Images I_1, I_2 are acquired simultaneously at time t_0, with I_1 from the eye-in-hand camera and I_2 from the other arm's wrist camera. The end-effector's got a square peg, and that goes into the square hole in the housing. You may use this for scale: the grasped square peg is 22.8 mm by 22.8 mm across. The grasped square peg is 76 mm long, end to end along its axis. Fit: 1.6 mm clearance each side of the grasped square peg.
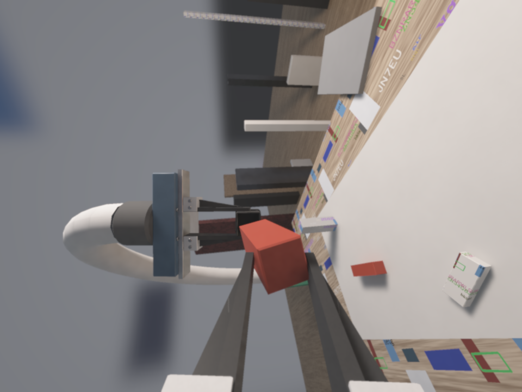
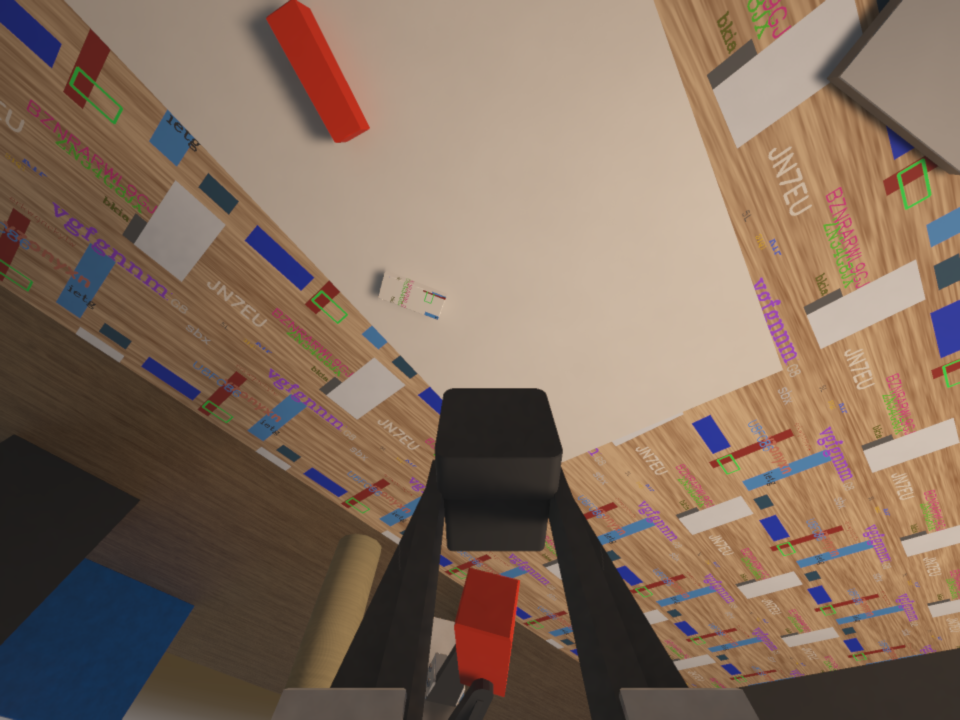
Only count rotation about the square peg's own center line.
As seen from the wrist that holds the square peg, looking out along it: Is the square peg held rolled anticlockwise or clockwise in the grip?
Anticlockwise
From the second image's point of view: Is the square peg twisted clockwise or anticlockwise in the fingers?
Clockwise
